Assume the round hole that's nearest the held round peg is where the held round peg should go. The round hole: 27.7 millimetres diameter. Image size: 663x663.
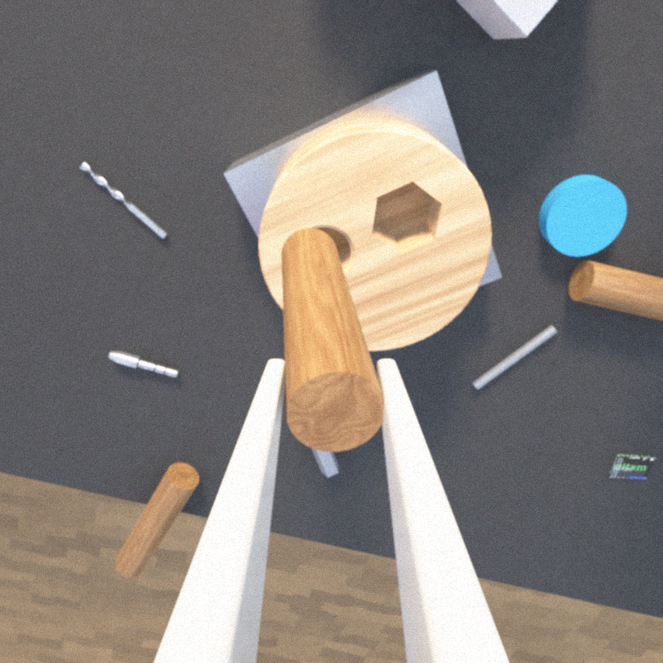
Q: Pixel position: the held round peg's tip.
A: [309, 255]

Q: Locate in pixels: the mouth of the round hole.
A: [324, 254]

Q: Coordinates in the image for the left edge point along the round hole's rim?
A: [298, 252]

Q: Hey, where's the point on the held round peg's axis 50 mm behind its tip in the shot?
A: [316, 297]

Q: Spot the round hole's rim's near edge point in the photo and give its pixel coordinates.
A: [326, 228]

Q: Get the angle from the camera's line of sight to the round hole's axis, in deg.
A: 20°

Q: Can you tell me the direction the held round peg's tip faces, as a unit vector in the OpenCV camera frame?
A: [-0.10, -0.47, 0.88]

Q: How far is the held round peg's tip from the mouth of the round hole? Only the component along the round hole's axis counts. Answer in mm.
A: 17 mm

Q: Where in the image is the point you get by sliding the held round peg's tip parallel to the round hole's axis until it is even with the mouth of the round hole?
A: [310, 243]

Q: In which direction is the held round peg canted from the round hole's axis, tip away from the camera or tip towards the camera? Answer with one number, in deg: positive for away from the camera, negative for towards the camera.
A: 1

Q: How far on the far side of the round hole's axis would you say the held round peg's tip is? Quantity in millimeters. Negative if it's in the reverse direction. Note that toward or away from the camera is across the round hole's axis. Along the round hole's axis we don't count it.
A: -5

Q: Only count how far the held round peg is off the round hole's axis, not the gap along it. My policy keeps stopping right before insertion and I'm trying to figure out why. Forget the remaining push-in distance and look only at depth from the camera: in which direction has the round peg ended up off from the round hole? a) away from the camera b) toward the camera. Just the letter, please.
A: b

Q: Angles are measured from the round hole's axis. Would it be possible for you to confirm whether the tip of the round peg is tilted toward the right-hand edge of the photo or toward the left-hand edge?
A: It is tilted toward the left-hand edge.

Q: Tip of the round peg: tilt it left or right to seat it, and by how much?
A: Right by 5°
